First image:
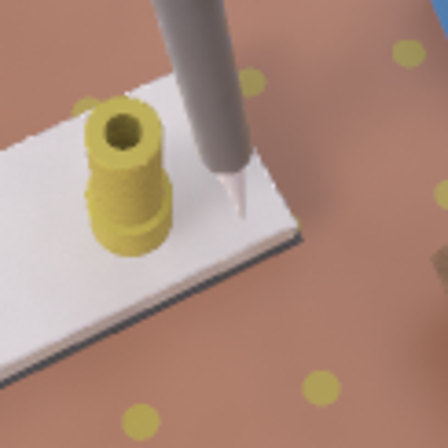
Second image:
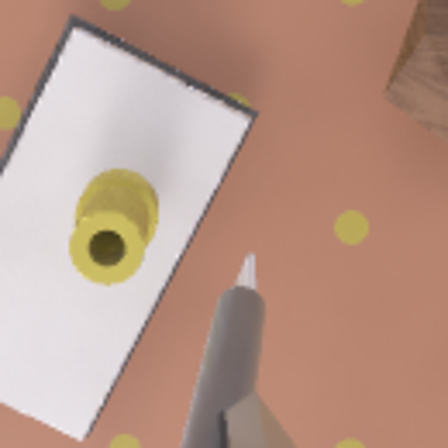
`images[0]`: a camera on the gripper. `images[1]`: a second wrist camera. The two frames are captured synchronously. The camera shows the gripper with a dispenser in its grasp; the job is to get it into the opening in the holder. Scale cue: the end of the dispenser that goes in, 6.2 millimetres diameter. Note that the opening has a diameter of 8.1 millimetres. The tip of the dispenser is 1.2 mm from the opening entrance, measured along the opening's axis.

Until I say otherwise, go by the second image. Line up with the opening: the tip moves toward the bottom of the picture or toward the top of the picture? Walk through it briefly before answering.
Tip at (251, 255), opening at (106, 248)
Gap along the axis ≈ 1.2 mm
Pushed straight in, it lands at (250, 254)
Its miss has a component of 5.6 px toward the bottom of the picture
Scale that way ≈ 4.61 px/mm
Offset = 5.6 / 4.61 = 1.2 mm
=> Up
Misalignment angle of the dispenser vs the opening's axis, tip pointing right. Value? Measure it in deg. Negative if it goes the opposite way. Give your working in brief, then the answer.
Tip at (251, 255)
50 mm back along its center line: (236, 334)
If it were straight, that would be at (266, 312)
The difference has a component of 30.1 px left
At about 5.78 px/mm, that's 30.1 / 5.78 = 5.2 mm
Its rear end leans asin(5.2 / 50) = 6° that way, so its tip points right
=> +6
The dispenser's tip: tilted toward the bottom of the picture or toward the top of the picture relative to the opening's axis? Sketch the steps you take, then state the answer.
Tip at (251, 255)
50 mm back along its center line: (236, 334)
If it were straight, that would be at (266, 312)
The difference has a component of 22.2 px toward the bottom of the picture
At about 5.59 px/mm, that's 22.2 / 5.59 = 4.0 mm
Its rear end leans asin(4.0 / 50) = 5° that way, so its tip points toward the top of the picture
=> Up
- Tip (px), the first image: (243, 218)
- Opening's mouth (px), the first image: (123, 131)
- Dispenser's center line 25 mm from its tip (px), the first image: (232, 173)
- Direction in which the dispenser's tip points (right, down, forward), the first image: [0.13, 0.33, 0.94]
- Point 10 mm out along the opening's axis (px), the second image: (103, 257)
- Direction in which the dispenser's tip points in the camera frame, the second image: [0.11, -0.29, 0.95]
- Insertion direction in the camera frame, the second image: [0.01, -0.21, 0.98]
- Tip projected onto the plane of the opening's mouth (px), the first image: (243, 220)
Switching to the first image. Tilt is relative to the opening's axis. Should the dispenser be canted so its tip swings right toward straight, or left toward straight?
Left
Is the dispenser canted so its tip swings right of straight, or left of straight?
Right
